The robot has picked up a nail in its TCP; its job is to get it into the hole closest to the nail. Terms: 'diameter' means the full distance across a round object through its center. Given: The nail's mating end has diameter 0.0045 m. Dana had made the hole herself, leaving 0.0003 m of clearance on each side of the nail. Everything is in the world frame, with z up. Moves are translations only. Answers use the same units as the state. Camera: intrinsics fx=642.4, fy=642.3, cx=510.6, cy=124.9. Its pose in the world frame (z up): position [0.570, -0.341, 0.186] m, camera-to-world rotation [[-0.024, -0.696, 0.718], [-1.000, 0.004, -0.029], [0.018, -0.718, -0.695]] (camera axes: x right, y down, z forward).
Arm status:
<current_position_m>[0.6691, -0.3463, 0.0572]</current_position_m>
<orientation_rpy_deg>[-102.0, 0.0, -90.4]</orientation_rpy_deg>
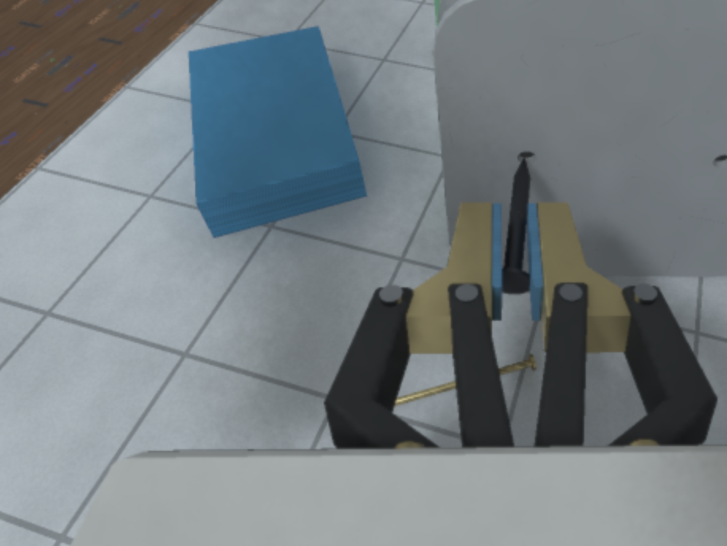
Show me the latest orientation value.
[-102.0, 0.0, -90.4]
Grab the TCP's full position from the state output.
[0.6691, -0.3463, 0.0572]
